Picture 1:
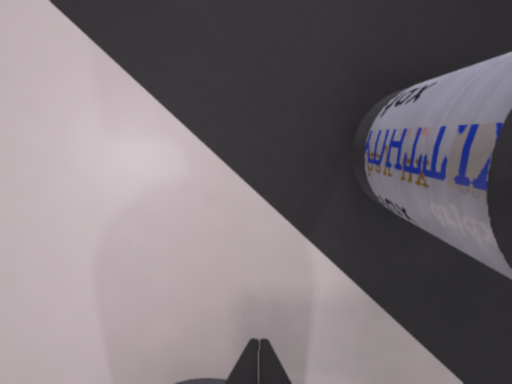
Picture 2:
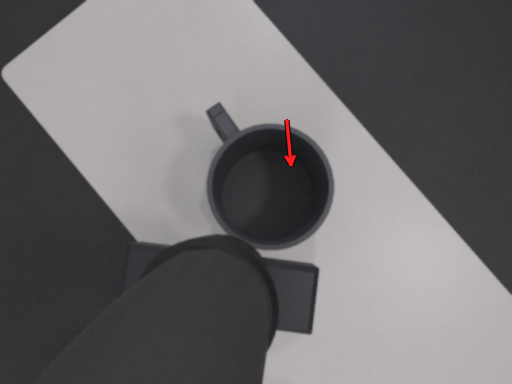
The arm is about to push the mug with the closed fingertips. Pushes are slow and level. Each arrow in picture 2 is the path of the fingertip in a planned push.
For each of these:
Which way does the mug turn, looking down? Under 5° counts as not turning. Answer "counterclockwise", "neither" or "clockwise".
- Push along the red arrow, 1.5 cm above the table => clockwise
